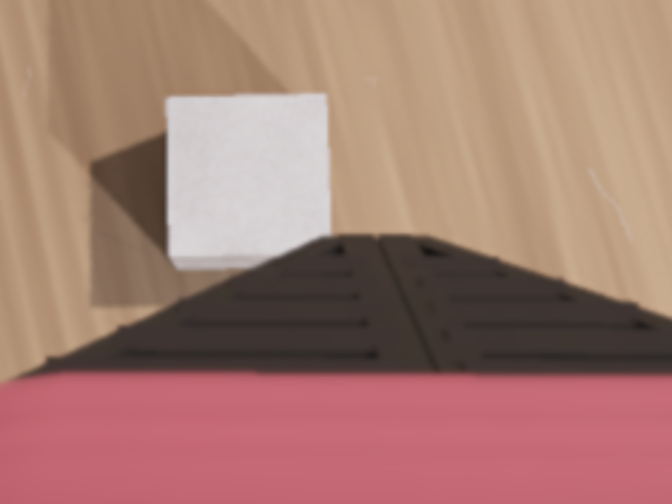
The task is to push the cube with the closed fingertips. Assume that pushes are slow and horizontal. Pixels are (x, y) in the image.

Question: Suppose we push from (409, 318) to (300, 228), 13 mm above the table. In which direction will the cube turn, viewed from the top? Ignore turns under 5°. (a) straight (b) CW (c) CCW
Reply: a

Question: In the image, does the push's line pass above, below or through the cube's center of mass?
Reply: Through it

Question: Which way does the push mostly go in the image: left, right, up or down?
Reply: left
